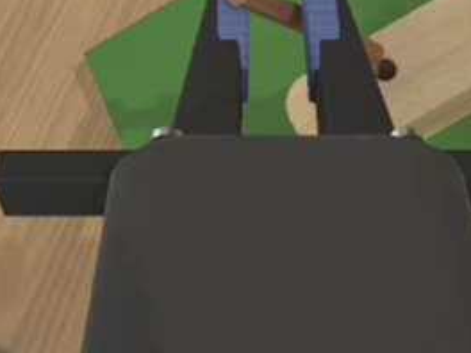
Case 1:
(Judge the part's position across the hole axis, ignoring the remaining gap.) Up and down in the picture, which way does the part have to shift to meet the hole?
Down
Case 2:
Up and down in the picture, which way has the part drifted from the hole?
Up
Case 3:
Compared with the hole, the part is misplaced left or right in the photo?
Left
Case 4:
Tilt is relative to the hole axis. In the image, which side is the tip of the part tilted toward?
Right
